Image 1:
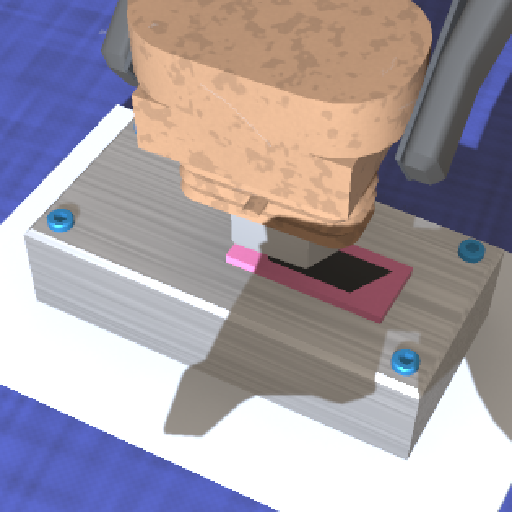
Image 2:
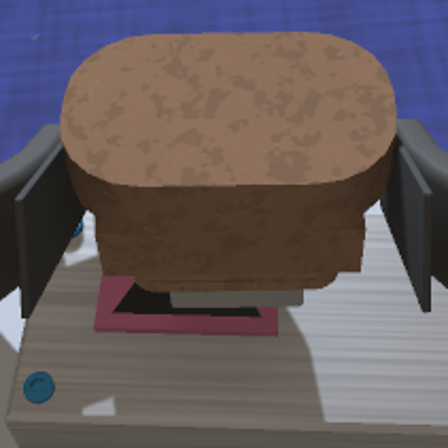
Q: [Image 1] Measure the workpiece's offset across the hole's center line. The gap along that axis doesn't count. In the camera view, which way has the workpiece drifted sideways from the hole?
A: To the left

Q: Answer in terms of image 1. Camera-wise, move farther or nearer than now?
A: Nearer

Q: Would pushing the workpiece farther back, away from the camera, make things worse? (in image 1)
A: Yes

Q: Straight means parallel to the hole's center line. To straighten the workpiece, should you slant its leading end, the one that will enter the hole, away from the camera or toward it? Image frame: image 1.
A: toward

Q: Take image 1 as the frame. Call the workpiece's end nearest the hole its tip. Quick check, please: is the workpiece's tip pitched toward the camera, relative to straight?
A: No

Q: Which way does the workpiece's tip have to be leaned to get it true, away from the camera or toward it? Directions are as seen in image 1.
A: Toward

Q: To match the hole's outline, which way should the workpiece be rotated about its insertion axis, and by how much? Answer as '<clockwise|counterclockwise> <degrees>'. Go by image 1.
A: clockwise 3

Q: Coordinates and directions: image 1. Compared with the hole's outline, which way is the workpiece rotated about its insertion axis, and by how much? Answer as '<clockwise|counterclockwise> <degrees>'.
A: counterclockwise 3

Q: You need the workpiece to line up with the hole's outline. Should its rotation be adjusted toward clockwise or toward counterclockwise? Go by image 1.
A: It should be adjusted toward clockwise.
